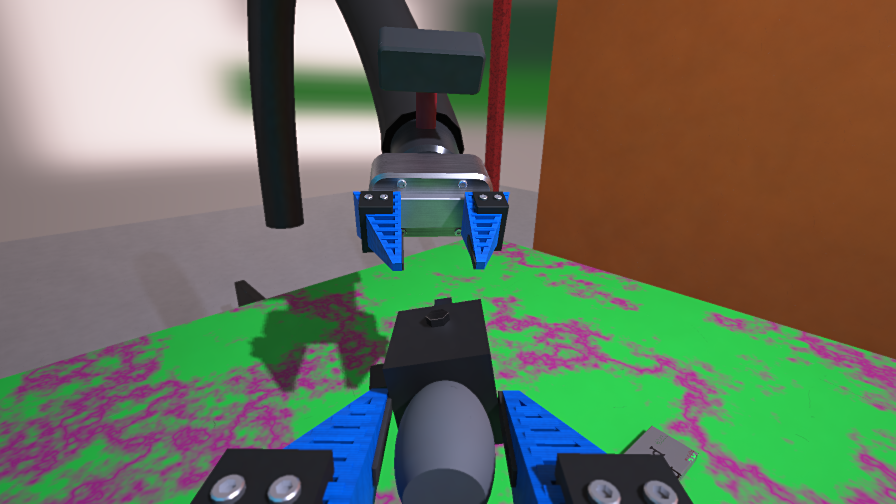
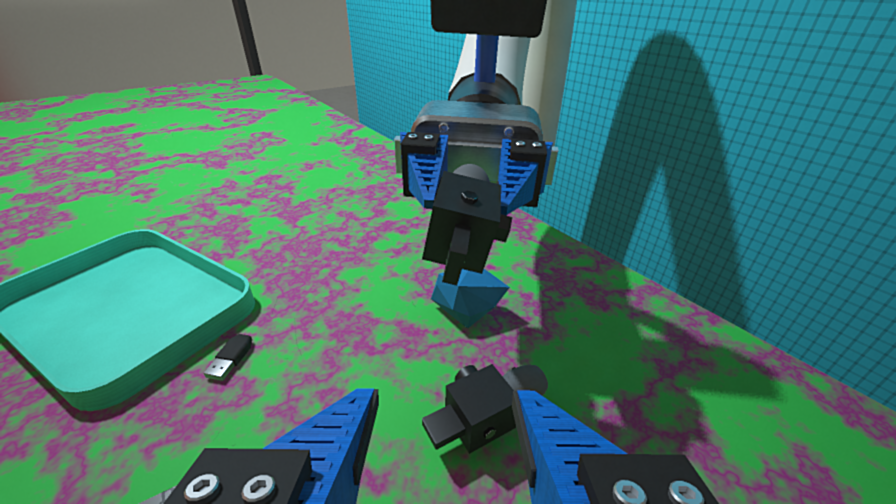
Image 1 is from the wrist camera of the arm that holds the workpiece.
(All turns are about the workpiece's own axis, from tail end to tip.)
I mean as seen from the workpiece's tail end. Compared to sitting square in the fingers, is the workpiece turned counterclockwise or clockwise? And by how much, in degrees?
Counterclockwise, 10°
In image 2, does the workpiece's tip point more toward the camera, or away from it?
Toward
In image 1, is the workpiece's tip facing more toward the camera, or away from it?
Away
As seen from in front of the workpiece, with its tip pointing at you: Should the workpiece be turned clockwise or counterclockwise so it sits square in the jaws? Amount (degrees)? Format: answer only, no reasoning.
Counterclockwise, 10°
